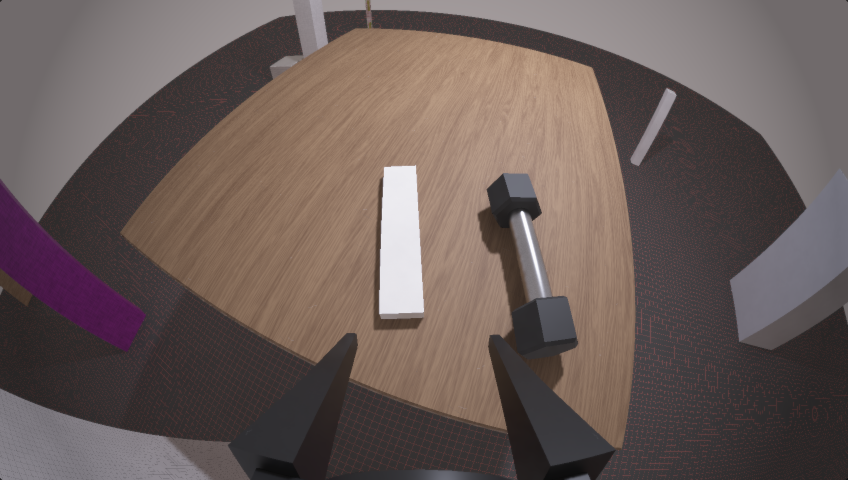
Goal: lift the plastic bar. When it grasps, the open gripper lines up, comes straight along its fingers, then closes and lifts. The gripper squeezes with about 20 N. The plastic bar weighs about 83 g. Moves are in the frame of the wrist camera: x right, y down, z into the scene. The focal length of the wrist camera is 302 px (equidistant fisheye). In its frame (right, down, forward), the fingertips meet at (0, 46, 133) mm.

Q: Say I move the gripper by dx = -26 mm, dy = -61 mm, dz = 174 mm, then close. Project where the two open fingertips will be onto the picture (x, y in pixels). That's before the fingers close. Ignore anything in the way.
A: (368, 225) and (427, 225)

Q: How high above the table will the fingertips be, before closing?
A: 9 mm

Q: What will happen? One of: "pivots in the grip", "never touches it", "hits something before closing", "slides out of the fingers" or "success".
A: success
